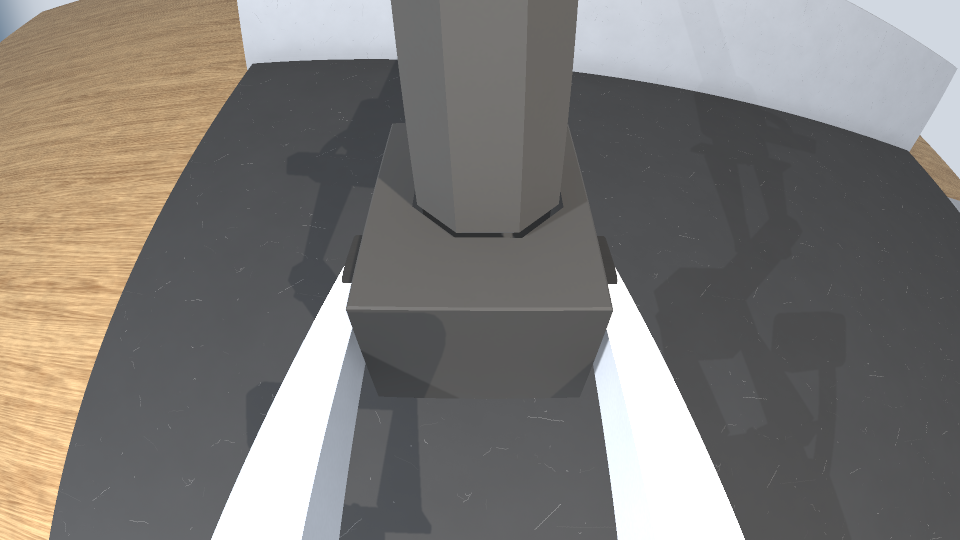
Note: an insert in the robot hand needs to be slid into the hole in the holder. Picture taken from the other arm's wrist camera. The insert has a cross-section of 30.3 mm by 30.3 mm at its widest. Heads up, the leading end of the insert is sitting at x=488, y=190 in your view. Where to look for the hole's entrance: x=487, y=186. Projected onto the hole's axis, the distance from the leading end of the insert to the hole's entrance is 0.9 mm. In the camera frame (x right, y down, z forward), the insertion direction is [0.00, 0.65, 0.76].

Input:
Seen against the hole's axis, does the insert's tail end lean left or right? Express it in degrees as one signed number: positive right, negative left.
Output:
-1
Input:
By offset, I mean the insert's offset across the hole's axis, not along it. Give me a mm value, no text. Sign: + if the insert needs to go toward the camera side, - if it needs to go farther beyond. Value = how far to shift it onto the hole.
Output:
-2
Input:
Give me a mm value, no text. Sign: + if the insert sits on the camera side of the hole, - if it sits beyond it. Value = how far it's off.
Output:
2
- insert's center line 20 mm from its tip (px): x=486, y=111
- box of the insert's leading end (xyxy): [424, 155, 551, 232]
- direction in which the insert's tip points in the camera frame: [0.02, 0.66, 0.75]
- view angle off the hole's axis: 51°
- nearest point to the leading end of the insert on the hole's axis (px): x=487, y=183
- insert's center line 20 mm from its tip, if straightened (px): x=489, y=112
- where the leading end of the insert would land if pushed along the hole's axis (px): x=487, y=193
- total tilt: 2°
